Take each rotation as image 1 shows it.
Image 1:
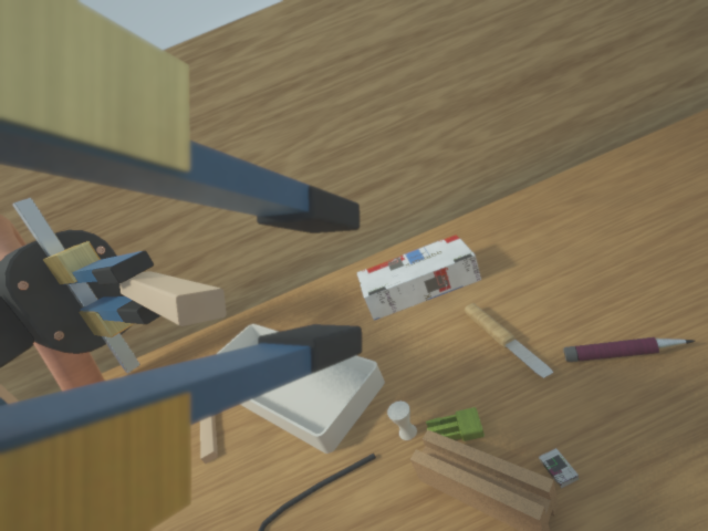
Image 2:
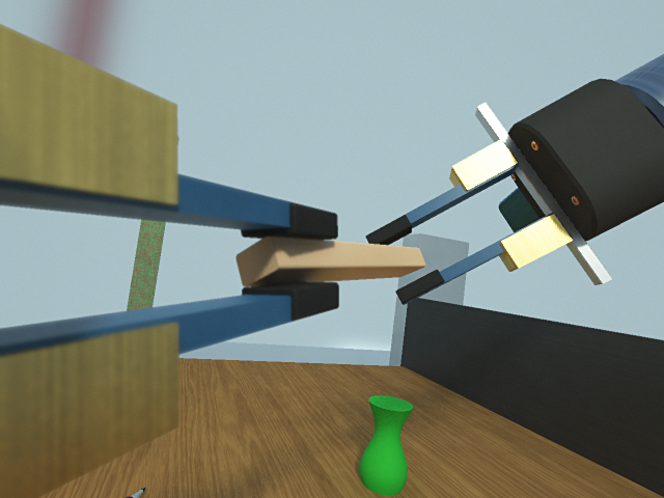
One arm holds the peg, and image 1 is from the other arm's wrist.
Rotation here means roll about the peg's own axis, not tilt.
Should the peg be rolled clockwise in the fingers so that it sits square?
No
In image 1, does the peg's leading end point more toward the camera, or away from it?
Toward
